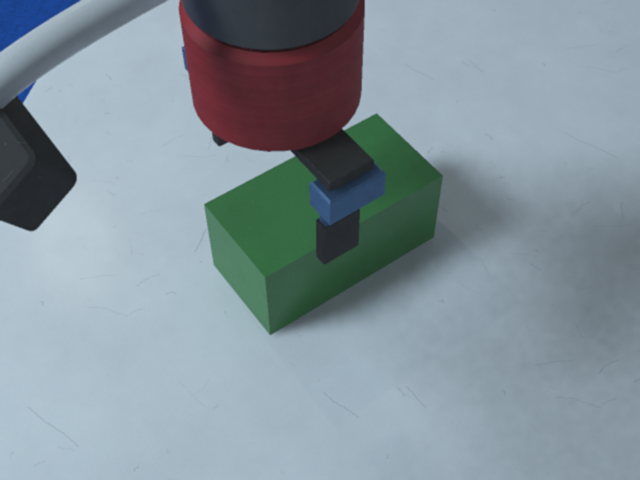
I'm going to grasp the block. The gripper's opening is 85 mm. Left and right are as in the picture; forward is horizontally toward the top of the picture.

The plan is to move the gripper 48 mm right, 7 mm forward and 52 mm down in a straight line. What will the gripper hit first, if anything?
Nothing
